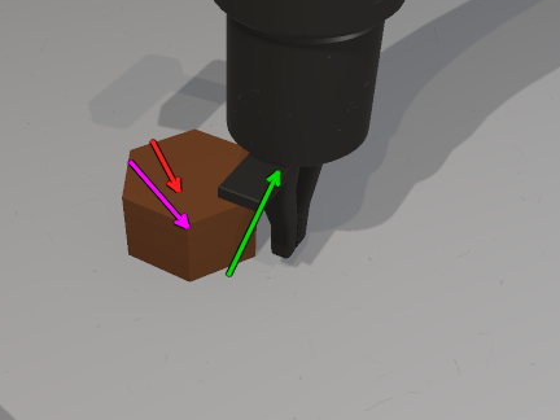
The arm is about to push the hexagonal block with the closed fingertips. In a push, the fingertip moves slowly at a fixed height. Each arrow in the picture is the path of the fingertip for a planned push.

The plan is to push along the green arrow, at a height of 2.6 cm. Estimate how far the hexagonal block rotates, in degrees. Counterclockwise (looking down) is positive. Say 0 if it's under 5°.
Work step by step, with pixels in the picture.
The push goes from (228, 274) to (277, 172).
In the picture, it goes mostly up.
The center of mass is at (192, 203). Projected to the push's height, it's at (191, 191).
The push's line passes right of the center of mass.
Pushing up, right of the center of mass, turns it counterclockwise.
Answer: 29
